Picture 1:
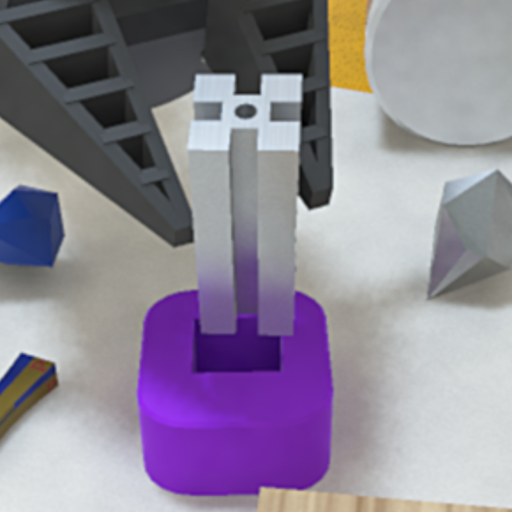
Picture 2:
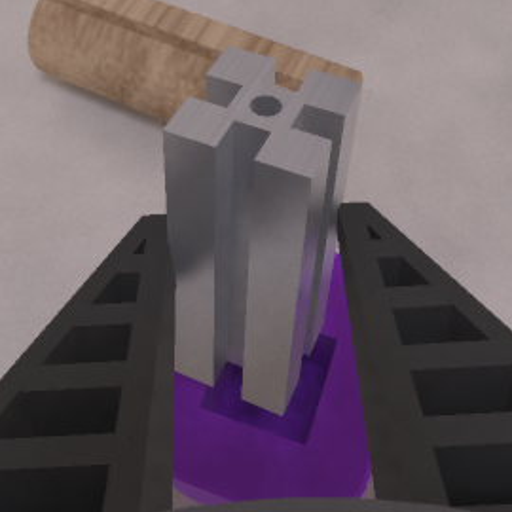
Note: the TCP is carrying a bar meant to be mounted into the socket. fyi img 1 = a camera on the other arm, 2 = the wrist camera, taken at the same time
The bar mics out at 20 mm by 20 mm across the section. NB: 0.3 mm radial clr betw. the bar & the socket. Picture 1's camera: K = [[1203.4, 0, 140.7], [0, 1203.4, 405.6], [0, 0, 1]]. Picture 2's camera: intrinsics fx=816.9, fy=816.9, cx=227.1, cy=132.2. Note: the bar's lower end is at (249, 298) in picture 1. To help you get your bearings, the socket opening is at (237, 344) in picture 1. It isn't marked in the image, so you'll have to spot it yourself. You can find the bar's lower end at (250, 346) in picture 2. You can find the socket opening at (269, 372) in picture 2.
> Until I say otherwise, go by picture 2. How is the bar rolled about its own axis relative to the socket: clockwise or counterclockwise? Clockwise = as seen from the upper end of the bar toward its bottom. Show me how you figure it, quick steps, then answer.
Across its bottom, its midline runs from (199, 326) to (304, 367)
Matched to the socket, that would run from (198, 328) to (305, 364)
So it's rolled about 4° clockwise
=> clockwise

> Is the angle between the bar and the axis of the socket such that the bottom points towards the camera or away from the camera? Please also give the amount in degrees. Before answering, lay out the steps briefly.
If it were straight, the bar would be seen about 19° from end-on
It's seen about 33° from end-on
Its upper end leans 33 - 19 = 14° away from the camera, so its bottom points towards the camera
=> 14° towards

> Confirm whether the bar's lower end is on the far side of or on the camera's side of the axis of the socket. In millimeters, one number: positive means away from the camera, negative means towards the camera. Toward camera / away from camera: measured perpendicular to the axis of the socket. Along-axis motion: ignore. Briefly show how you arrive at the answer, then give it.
Picture 2: bottom at (250, 346), socket at (269, 372)
Picture 1: bottom at (249, 298), socket at (237, 344)
Let g be the gap along the axis, d the offset away from picture 2's camera, and s the offset to the right in picture 2
s ≈ -2.6 mm
In picture 2 it looks 4.8 mm out along the axis: 0.29 g + 0.96 d + 0.03 s = 4.8
In picture 1 it looks 10.1 mm out along the axis: 0.79 g - 0.54 d - 0.28 s = 10.1
Solving: g = 12.7 mm, d = 1.2 mm
=> 1.2

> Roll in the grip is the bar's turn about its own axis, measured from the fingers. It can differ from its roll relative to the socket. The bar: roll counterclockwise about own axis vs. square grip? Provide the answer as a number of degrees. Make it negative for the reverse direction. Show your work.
Across its bottom, its midline runs from (199, 326) to (304, 367)
Square in the fingers, that would run from (194, 346) to (307, 345)
So it's rolled about 26° clockwise
=> -26

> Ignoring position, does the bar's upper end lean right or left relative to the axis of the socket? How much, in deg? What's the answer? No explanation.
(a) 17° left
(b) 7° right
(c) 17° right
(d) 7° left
b

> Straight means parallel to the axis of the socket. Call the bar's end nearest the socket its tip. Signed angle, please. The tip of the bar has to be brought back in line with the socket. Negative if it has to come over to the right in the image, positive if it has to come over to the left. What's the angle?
-7°
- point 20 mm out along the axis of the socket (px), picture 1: (235, 272)
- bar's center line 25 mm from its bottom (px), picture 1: (247, 222)
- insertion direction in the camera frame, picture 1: [0.07, 0.76, 0.65]
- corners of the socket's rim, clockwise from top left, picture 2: (236, 306), (338, 339), (305, 445), (199, 407)
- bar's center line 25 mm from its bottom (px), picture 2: (256, 255)
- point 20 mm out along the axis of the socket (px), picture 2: (264, 336)
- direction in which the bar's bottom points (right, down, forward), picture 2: [-0.02, 0.74, 0.67]
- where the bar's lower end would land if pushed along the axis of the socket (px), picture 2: (254, 368)
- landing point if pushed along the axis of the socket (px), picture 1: (249, 343)
